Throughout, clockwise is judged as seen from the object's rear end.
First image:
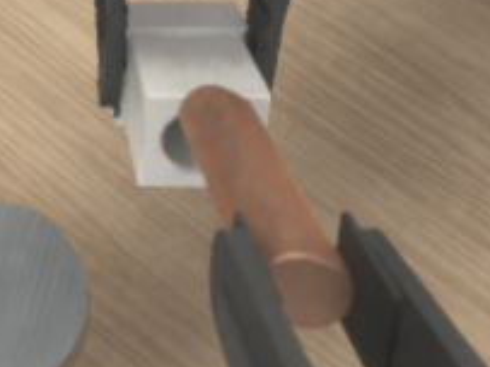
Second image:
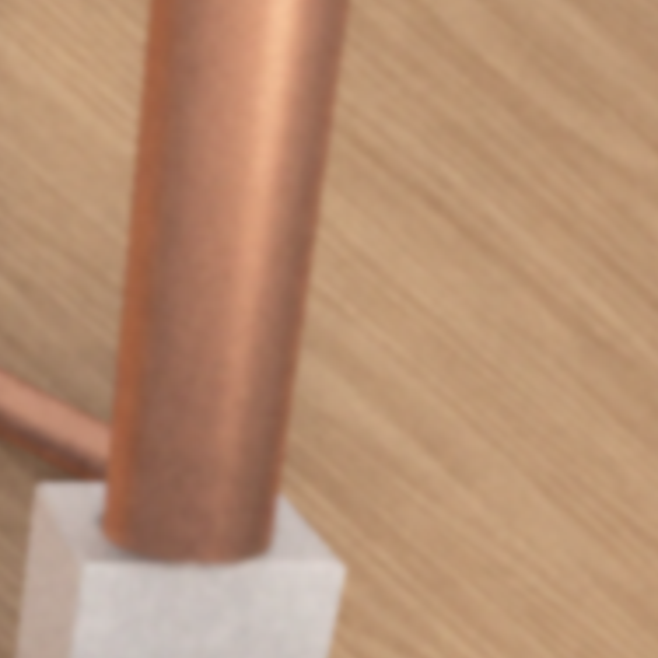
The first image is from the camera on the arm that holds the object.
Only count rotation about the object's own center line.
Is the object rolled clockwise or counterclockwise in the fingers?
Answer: clockwise

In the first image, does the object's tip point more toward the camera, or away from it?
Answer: away
